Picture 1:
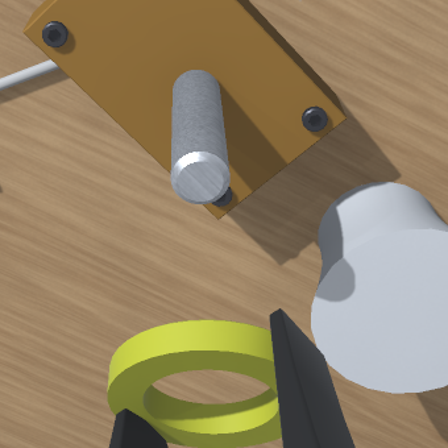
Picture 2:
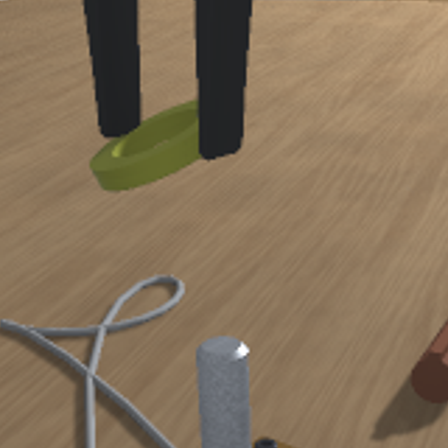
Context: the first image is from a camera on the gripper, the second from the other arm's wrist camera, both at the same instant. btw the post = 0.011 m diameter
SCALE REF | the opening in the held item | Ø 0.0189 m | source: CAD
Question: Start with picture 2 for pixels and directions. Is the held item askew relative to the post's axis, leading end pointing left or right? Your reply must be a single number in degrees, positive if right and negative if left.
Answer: 22
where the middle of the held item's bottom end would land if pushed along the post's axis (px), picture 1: (203, 223)
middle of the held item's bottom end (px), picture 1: (210, 372)
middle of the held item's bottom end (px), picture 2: (167, 153)
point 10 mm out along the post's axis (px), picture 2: (219, 301)
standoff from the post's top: 42.3 mm
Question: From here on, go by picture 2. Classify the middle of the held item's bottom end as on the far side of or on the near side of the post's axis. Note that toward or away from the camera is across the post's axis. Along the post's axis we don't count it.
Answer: near side
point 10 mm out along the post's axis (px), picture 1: (201, 208)
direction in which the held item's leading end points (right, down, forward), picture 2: [0.41, 0.82, 0.40]
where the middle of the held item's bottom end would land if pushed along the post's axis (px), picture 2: (180, 350)
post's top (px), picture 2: (221, 345)
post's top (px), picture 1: (200, 181)
